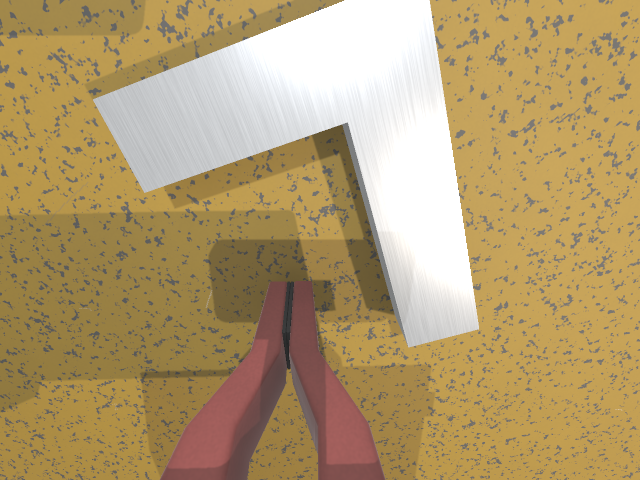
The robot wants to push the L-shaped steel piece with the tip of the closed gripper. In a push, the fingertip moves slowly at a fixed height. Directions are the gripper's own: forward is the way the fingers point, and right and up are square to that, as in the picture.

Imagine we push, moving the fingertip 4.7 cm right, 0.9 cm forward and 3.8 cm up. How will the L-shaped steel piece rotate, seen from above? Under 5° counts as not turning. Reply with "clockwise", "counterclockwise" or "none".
counterclockwise
